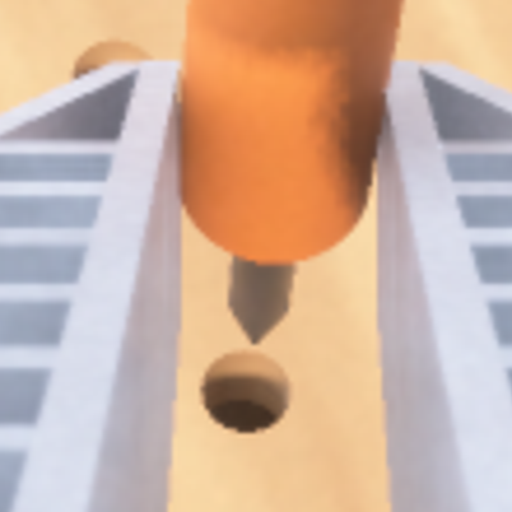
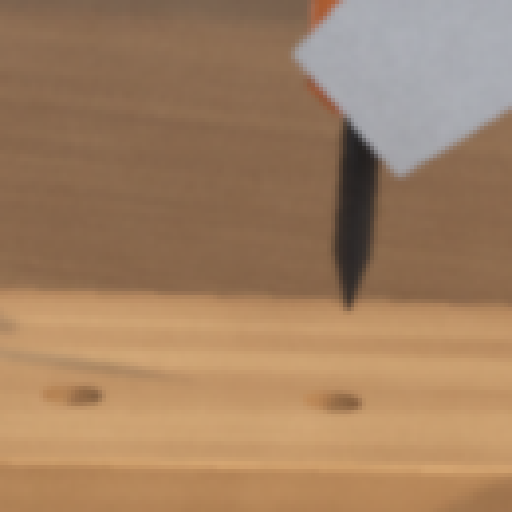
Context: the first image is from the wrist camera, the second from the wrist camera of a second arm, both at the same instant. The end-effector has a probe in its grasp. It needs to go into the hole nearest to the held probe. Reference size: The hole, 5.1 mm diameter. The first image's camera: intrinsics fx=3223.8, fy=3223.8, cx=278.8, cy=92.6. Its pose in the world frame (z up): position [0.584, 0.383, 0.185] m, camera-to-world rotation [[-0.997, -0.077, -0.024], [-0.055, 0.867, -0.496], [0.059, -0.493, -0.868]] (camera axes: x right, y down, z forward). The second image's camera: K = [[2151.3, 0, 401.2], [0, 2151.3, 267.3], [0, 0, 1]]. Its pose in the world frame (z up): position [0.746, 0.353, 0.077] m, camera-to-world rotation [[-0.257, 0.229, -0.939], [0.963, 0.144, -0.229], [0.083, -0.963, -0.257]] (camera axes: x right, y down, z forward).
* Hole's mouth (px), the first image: (246, 391)
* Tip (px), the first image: (254, 340)
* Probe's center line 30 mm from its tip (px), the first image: (287, 61)
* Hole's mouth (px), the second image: (332, 401)
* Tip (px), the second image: (348, 309)
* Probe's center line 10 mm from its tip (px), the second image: (357, 193)
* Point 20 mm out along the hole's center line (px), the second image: (351, 169)
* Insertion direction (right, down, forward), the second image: [-0.08, 0.96, 0.26]
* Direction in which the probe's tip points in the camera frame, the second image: [-0.08, 0.96, 0.26]
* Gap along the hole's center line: 8 mm
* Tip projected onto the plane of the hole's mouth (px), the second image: (340, 402)
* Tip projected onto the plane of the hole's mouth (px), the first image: (246, 401)

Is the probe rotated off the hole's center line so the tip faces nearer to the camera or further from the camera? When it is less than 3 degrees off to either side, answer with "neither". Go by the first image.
neither
